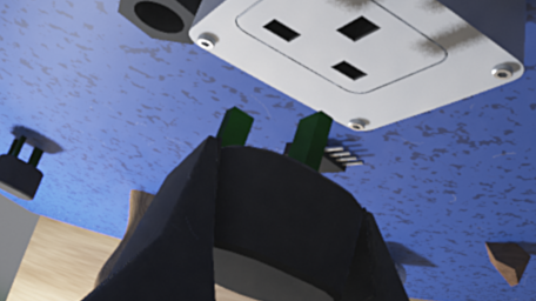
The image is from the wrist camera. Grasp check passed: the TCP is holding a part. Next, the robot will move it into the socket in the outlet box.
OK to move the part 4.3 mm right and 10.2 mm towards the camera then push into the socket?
Not yet. Swing the part's tail end 5° away from the camera, pivoting on its leading end. Then make that move, and slide it straight in.
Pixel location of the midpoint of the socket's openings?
[338, 39]
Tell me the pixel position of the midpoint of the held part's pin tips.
[297, 125]
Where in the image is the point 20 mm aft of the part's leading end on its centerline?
[273, 198]
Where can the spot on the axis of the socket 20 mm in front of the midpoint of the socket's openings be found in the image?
[320, 111]
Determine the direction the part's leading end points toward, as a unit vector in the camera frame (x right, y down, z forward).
[0.28, -0.73, 0.63]
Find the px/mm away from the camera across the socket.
2.2
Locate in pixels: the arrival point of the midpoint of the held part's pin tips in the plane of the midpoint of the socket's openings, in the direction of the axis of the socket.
[317, 55]
